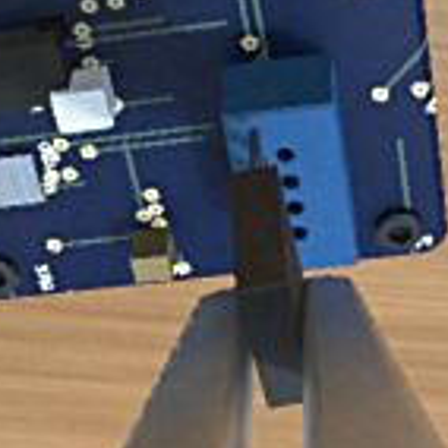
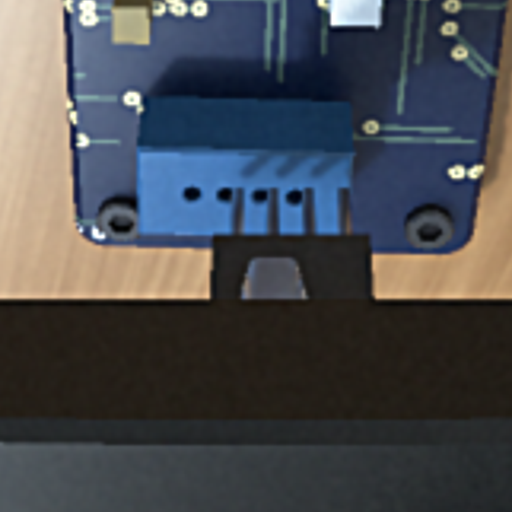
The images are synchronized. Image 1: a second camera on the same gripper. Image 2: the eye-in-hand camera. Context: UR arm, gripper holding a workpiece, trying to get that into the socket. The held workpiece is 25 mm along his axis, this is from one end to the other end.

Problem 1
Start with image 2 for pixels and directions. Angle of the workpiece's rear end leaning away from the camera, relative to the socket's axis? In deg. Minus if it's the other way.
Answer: 3

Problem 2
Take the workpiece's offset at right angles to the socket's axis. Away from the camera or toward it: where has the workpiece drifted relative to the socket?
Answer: Toward it

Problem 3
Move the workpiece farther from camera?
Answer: Yes

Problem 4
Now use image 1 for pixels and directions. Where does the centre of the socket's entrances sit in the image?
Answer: [292, 196]

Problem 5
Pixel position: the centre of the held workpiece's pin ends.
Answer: [264, 174]

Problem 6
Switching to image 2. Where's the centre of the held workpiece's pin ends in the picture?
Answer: [290, 192]

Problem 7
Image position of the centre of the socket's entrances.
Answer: [243, 196]

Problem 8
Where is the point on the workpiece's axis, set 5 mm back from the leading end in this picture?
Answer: [291, 226]

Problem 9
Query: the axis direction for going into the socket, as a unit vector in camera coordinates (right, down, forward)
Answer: [0.00, -0.62, 0.78]

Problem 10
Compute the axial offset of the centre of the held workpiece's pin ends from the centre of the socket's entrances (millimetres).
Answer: 2 mm

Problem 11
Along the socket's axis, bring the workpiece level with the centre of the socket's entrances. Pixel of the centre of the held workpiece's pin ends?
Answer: [290, 180]

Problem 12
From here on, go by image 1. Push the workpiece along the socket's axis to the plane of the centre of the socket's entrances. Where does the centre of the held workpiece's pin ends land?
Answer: [264, 162]

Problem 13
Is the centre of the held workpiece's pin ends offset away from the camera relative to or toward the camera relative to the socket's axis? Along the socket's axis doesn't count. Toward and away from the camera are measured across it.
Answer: toward

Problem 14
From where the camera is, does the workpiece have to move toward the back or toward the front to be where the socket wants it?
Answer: back
